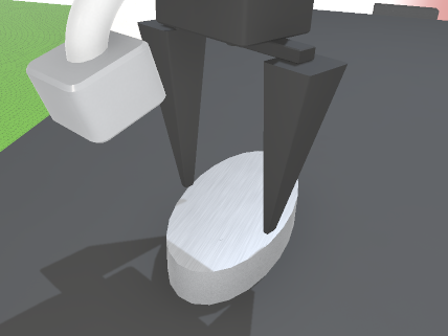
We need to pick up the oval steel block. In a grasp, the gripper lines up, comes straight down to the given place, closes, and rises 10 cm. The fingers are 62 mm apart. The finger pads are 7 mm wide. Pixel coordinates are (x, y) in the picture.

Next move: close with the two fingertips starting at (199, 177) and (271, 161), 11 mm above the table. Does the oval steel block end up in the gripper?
No.
